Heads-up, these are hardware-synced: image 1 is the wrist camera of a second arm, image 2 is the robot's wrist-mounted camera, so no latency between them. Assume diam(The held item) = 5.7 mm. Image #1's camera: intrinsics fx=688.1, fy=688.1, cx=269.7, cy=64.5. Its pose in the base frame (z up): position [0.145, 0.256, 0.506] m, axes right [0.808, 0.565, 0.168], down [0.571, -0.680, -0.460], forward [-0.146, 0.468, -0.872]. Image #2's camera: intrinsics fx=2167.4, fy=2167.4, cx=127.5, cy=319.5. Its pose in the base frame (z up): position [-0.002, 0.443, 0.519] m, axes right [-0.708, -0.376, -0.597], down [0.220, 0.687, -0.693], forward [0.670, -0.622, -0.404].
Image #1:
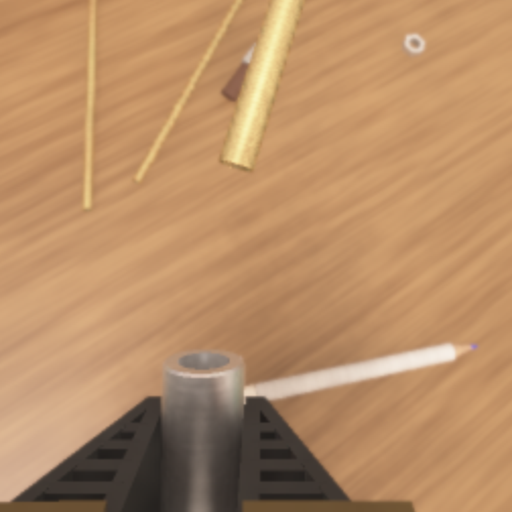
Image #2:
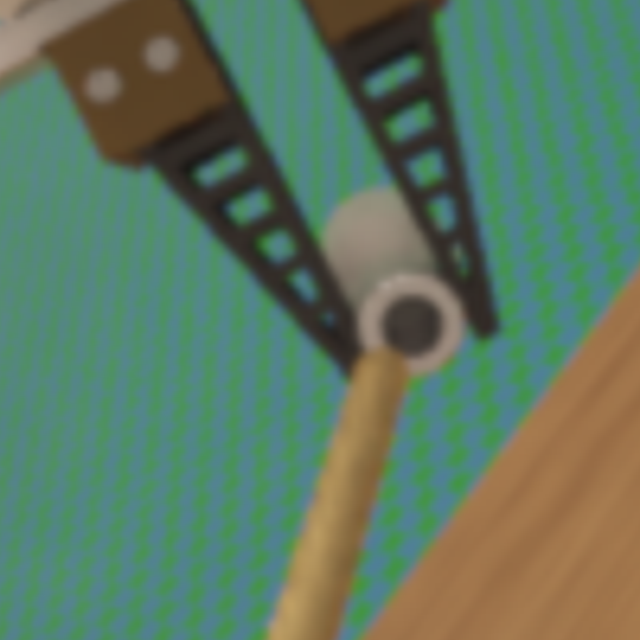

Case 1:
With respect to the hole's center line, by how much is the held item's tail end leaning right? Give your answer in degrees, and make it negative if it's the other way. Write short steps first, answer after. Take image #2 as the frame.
Tip at (383, 371)
30 mm back along its center line: (341, 509)
If it were straight, that would be at (394, 417)
The difference has a component of 50.3 px left
At about 10.74 px/mm, that's 50.3 / 10.74 = 4.7 mm
Its tail end leans asin(4.7 / 30) = 9° that way, so its tip points right
=> -9
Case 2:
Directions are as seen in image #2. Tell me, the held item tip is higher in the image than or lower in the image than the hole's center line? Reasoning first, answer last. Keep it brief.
Tip at (383, 371), hole at (412, 326)
Gap along the axis ≈ 29.2 mm
Pushed straight in, it lands at (375, 337)
Its miss has a component of 11.3 px down in the image
Scale that way ≈ 8.29 px/mm
Offset = 11.3 / 8.29 = 1.4 mm
=> Lower
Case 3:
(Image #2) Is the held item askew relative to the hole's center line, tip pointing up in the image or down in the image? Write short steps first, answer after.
Tip at (383, 371)
30 mm back along its center line: (341, 509)
If it were straight, that would be at (394, 417)
The difference has a component of 96.2 px down in the image
At about 10.52 px/mm, that's 96.2 / 10.52 = 9.1 mm
Its tail end leans asin(9.1 / 30) = 18° that way, so its tip points up in the image
=> Up
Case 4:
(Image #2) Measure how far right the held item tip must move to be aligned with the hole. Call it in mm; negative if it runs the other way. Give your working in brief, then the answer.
Tip at (383, 371), hole at (412, 326)
Gap along the axis ≈ 29.2 mm
Pushed straight in, it lands at (375, 337)
Its miss has a component of 37.1 px left
Scale that way ≈ 8.41 px/mm
Offset = 37.1 / 8.41 = 4.4 mm
=> +4.4
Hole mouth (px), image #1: (203, 360)
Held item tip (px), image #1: (235, 166)
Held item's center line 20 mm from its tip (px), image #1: (272, 48)
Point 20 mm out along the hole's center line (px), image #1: (205, 225)
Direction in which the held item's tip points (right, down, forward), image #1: [-0.28, 0.91, -0.30]
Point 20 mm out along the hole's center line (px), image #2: (420, 348)
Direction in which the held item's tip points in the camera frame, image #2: [0.23, -0.41, 0.88]
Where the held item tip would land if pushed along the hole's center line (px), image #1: (233, 362)
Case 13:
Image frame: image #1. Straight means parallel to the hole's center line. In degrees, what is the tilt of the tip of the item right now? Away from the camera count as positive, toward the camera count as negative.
-11°
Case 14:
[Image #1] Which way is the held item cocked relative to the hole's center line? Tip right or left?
Left
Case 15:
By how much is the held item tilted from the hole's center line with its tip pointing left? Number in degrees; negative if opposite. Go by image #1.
+17
